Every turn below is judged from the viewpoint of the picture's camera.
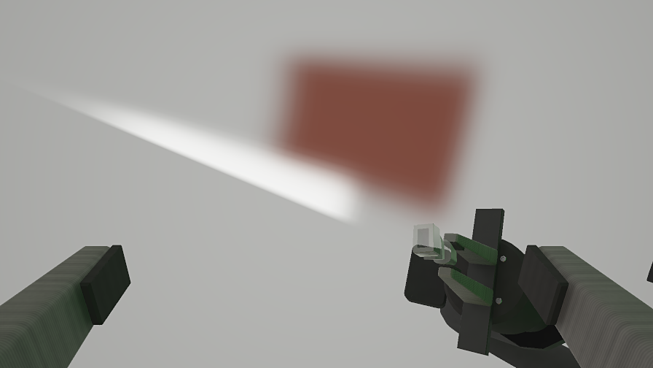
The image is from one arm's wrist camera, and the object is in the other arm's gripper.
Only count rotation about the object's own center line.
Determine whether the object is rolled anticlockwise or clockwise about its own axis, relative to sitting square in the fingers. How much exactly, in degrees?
Anticlockwise, 9°
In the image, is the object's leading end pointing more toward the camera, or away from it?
Toward
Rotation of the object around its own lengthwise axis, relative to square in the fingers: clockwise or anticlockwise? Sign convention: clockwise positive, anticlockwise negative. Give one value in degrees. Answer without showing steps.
-9
